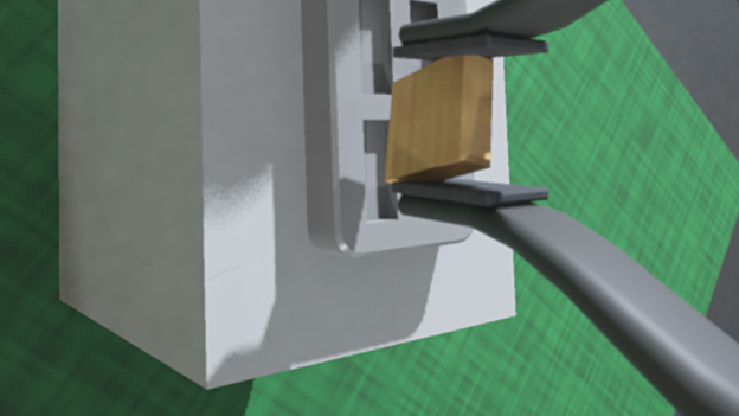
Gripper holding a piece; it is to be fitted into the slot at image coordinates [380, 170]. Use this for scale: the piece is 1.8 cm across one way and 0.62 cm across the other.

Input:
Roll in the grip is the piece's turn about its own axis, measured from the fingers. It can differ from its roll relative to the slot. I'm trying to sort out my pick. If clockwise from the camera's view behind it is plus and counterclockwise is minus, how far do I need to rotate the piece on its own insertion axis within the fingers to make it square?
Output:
-14.4°

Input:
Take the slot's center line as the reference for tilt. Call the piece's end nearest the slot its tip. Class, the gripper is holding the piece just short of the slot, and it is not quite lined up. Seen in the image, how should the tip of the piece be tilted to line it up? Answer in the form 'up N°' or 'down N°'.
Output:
up 9.4°

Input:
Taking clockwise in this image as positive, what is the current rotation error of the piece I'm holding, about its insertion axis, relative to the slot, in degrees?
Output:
+14.4°

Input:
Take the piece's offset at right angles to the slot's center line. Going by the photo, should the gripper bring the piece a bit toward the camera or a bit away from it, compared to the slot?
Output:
A bit away from the camera, 2.0 mm.

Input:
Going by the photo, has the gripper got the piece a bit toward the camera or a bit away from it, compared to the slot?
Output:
A bit toward the camera, 2.0 mm.

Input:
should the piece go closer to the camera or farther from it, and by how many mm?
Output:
farther from the camera, 2.0 mm

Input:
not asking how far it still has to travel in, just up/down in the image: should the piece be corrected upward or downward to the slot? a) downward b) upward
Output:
a

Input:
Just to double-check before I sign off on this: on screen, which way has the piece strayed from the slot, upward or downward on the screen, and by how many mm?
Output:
Upward, 6.0 mm

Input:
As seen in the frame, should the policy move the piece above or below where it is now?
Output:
Below
